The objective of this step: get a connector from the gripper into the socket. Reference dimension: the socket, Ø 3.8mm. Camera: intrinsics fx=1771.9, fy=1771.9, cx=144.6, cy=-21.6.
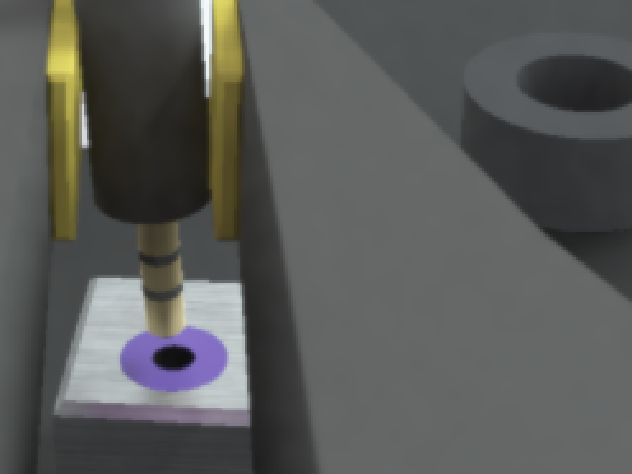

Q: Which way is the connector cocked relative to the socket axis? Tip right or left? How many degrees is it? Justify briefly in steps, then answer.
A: Tip at (166, 330)
30 mm back along its center line: (138, 19)
If it were straight, that would be at (154, 18)
The difference has a component of 15.3 px left
At about 12.5 px/mm, that's 15.3 / 12.5 = 1.2 mm
Its top leans asin(1.2 / 30) = 2° that way, so its tip points right
Answer: 2 degrees right

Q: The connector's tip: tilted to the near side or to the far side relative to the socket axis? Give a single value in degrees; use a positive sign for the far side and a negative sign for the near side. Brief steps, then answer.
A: Tip at (166, 330)
30 mm back along its center line: (138, 19)
If it were straight, that would be at (154, 18)
The difference has a component of 0.1 px to the near side
At about 5.39 px/mm, that's 0.1 / 5.39 = 0.0 mm
Its top leans asin(0.0 / 30) = 0° that way
Answer: 0

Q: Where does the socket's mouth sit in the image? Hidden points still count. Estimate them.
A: (173, 358)

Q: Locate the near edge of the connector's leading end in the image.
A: (166, 338)

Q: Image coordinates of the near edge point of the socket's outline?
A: (174, 371)

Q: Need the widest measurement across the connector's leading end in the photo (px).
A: 28

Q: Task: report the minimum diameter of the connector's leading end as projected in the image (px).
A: 17

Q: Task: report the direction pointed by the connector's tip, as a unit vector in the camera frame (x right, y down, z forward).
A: [0.08, 0.91, 0.41]

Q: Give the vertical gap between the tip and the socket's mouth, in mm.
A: 2.9

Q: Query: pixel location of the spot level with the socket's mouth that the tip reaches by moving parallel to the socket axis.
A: (167, 357)
